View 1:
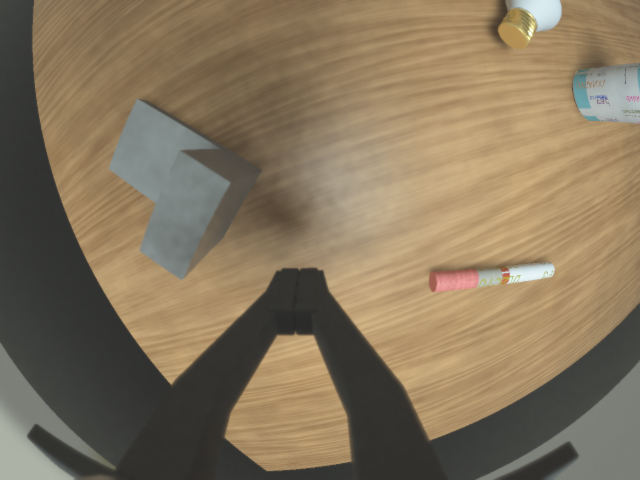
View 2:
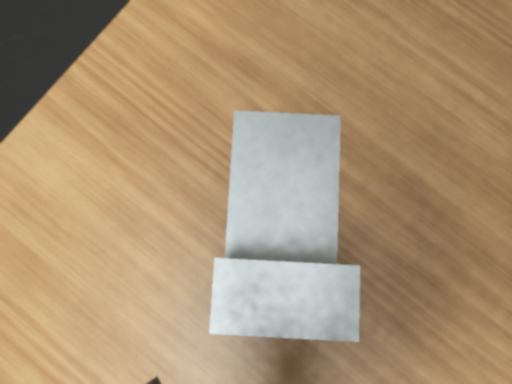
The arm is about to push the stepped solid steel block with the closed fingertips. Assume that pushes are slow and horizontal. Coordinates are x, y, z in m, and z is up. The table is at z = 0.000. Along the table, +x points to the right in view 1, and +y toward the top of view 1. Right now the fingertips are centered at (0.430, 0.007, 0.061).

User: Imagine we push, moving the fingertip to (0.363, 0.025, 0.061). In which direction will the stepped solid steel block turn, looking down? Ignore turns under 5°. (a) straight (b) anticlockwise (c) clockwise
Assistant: c

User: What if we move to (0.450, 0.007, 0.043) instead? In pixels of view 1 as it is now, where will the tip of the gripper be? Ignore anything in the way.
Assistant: (337, 264)

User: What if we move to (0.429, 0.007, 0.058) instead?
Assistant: (299, 276)

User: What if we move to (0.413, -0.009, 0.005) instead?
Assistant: (282, 262)

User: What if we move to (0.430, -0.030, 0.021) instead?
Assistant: (305, 298)
